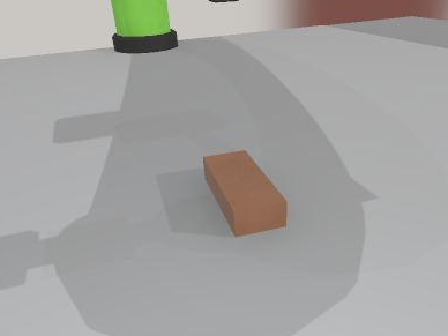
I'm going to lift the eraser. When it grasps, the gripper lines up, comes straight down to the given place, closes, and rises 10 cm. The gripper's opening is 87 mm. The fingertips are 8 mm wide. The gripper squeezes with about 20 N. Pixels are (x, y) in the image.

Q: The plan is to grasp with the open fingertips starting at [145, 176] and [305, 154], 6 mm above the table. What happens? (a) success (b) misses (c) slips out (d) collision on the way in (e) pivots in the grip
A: a
